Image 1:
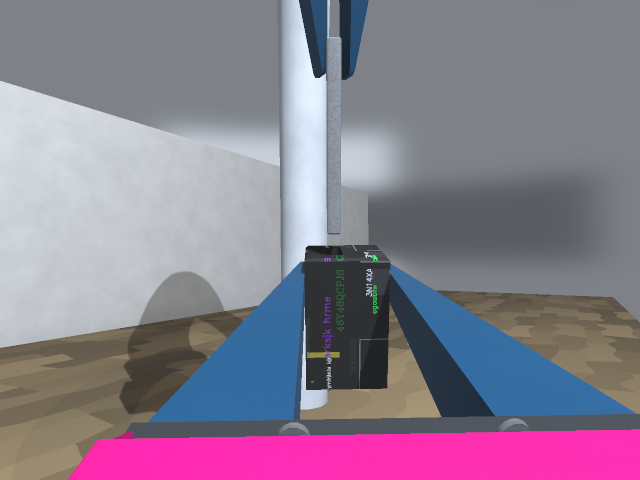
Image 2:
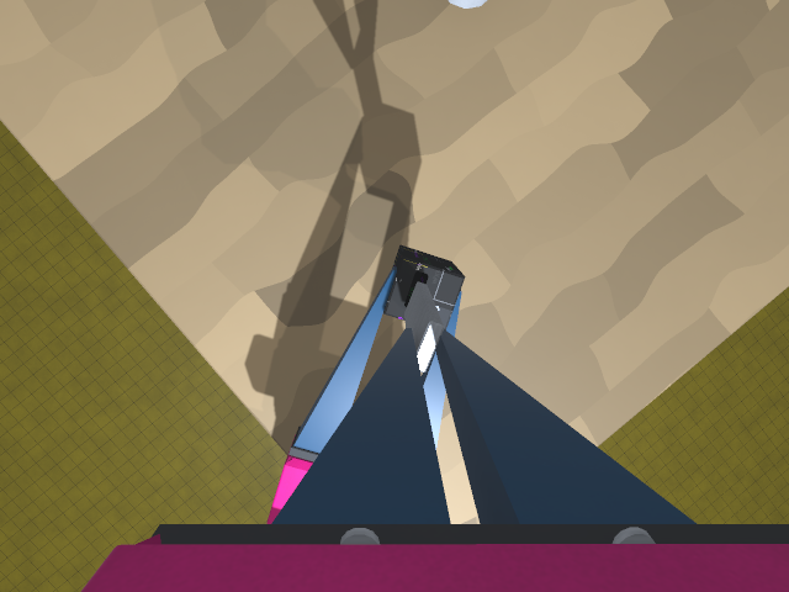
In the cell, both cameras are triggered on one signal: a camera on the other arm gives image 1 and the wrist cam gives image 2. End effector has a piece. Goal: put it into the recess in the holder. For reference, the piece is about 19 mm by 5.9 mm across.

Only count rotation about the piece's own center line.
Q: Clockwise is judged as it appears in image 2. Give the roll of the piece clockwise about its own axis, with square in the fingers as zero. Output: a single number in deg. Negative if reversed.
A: 21
